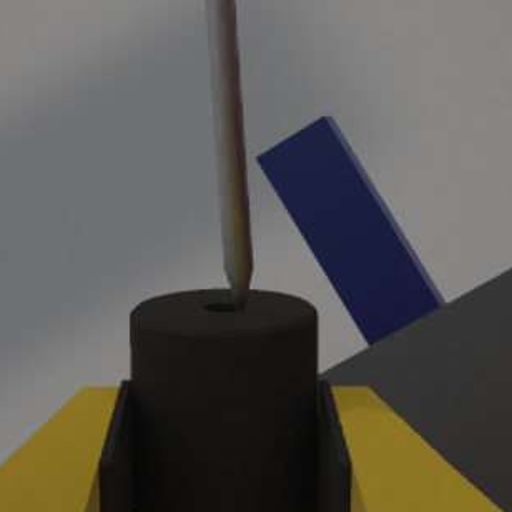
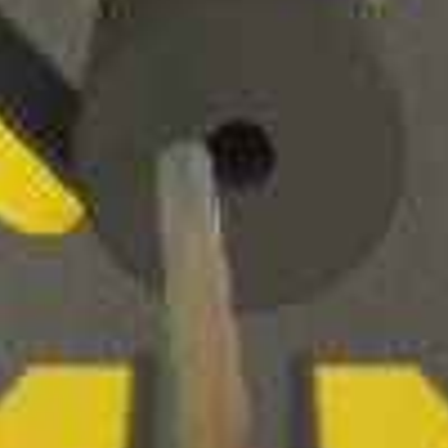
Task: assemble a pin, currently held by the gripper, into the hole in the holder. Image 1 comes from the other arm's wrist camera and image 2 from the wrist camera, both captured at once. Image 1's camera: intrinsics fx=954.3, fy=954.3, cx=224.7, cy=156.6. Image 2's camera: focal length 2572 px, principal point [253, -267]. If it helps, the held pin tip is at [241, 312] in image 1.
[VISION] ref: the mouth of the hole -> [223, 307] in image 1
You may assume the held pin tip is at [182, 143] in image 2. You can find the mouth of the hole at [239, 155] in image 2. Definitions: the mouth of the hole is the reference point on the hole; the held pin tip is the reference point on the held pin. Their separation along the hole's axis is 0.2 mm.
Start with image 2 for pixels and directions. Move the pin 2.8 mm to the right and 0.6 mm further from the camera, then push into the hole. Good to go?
Not yet. Tilt the pin's tail end 3° to the left and 2° further from the camera, pivoting on its tip. Then make that move, and slide it straight in.
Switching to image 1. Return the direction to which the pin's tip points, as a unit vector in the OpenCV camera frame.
[0.07, 1.00, 0.07]
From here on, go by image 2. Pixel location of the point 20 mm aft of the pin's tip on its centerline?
[196, 277]
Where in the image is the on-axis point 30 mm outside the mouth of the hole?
[242, 407]
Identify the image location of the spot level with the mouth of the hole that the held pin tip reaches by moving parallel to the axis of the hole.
[182, 142]
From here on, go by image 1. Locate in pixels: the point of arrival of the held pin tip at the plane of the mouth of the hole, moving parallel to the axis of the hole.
[241, 313]
